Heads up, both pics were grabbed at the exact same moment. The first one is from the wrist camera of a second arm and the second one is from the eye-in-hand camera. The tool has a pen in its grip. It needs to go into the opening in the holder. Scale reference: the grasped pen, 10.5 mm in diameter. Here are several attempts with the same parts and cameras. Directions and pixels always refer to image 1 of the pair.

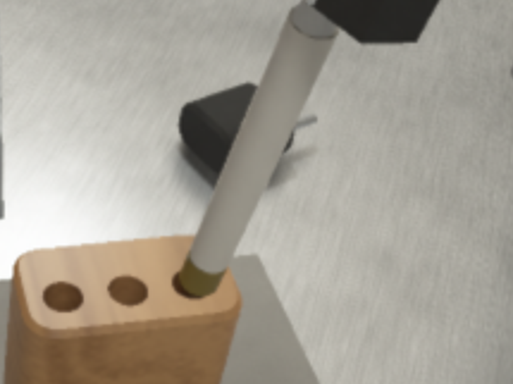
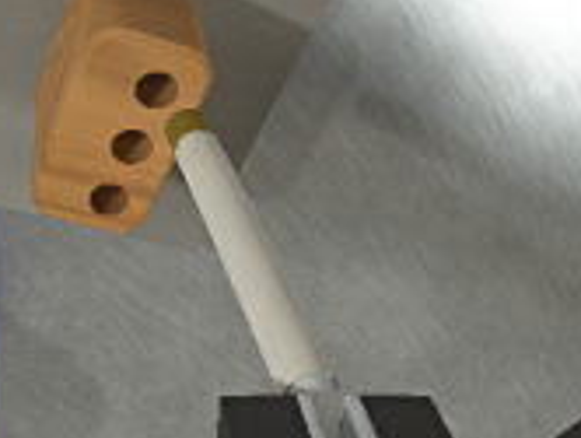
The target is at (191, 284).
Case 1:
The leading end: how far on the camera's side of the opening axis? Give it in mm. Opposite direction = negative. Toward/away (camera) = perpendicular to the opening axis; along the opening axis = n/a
7.5

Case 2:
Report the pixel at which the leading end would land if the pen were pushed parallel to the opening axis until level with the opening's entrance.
(192, 305)

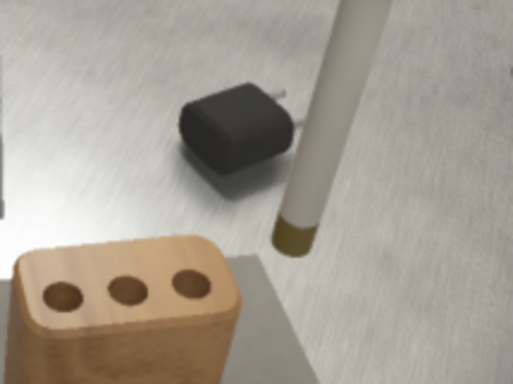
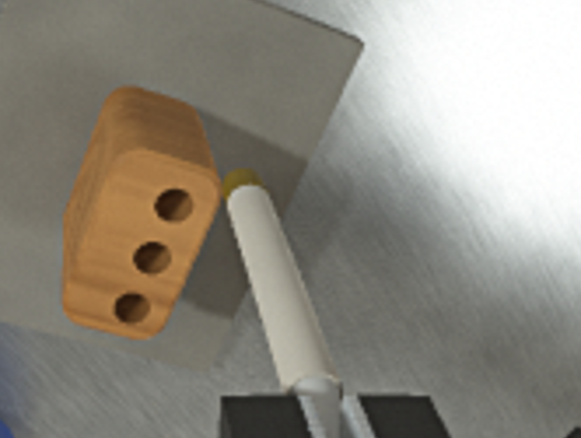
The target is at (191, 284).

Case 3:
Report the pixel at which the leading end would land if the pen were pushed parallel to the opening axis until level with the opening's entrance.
(273, 301)
